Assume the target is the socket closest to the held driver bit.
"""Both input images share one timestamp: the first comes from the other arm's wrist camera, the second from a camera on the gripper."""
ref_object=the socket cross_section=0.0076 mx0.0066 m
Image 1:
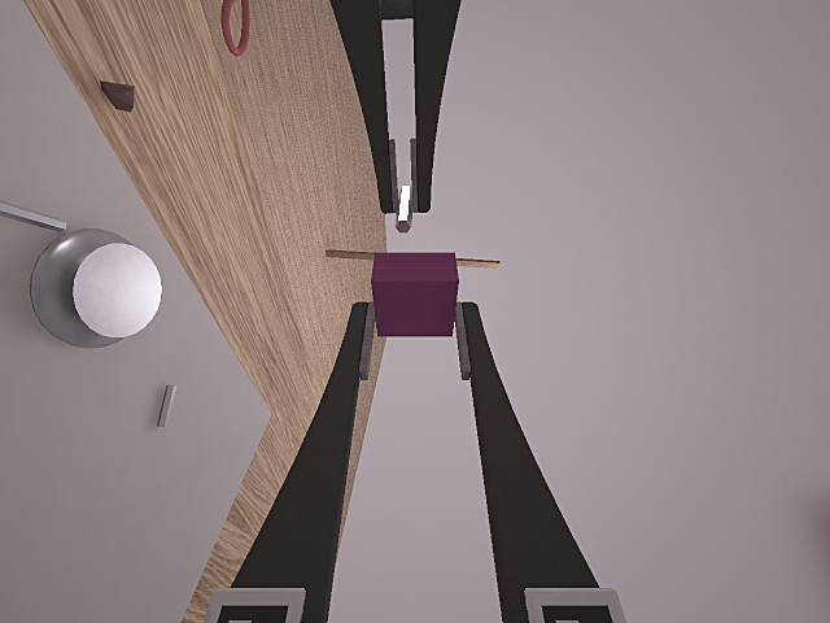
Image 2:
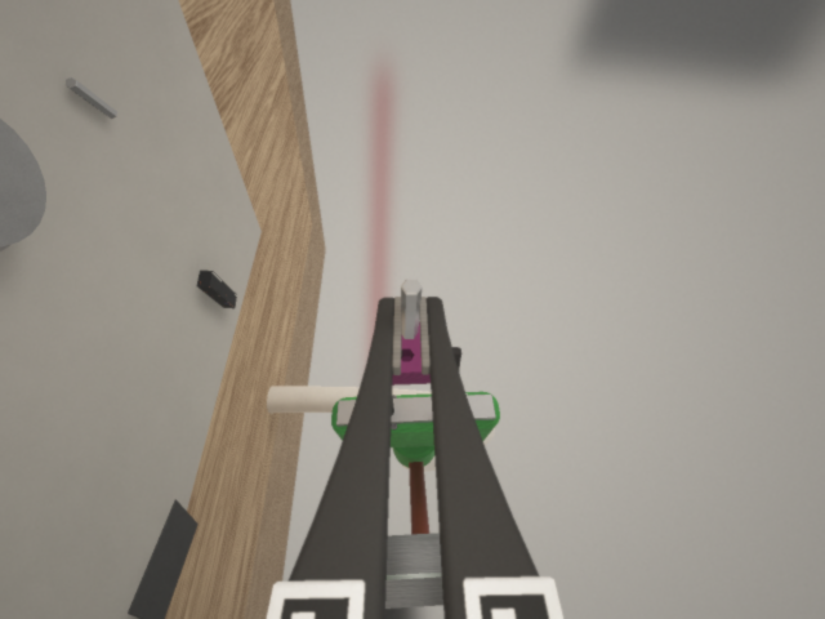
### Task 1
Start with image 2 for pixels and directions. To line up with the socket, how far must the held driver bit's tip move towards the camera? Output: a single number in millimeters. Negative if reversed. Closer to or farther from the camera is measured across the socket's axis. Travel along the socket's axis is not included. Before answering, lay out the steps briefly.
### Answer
Image 2: tip at (409, 332), socket at (406, 355)
Image 1: tip at (403, 227), socket at (398, 271)
Let g be the gap along the axis, d the offset away from image 2's camera, and s the offset to the right in image 2
s ≈ 1.3 mm
In image 2 it looks 9.0 mm out along the axis: 0.43 g + 0.9 d - 0.01 s = 9.0
In image 1 it looks 18.8 mm out along the axis: 0.62 g - 0.78 d + 0.08 s = 18.8
Solving: g = 26.7 mm, d = -2.7 mm
Answer: -2.7
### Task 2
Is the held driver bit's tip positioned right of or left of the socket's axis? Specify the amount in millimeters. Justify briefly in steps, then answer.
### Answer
Tip at (409, 332), socket at (406, 355)
Gap along the axis ≈ 26.7 mm
Pushed straight in, it lands at (409, 360)
Its miss has a component of 2.7 px right
Scale that way ≈ 2.1 px/mm
Offset = 2.7 / 2.1 = 1.3 mm
Answer: Right, 1.3 mm
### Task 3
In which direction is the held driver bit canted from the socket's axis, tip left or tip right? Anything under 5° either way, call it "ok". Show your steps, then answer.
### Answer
Tip at (409, 332)
30 mm back along its center line: (411, 289)
If it were straight, that would be at (408, 288)
The difference has a component of 2.6 px right
At about 3.0 px/mm, that's 2.6 / 3.0 = 0.9 mm
Its rear end leans asin(0.9 / 30) = 2° that way, so its tip points left
Answer: ok
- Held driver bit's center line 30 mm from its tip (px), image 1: (406, 193)
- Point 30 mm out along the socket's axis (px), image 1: (400, 228)
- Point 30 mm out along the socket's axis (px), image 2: (405, 322)
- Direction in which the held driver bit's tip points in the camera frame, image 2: [-0.03, 0.54, 0.84]
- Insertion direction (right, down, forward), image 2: [0.00, 0.55, 0.84]
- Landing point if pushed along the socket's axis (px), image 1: (401, 265)
